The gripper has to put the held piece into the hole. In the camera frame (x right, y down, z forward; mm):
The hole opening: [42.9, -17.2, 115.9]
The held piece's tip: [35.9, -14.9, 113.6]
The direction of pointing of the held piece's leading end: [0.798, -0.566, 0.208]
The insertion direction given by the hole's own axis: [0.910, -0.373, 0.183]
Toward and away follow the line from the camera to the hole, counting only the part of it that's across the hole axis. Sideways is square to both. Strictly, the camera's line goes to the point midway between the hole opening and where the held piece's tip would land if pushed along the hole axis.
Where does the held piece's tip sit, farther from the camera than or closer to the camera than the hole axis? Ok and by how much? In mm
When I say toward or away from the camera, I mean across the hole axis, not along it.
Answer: 0.9 mm closer
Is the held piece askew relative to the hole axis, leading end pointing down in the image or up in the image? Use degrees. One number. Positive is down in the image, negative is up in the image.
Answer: -13
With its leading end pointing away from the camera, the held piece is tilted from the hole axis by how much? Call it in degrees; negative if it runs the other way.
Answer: +2
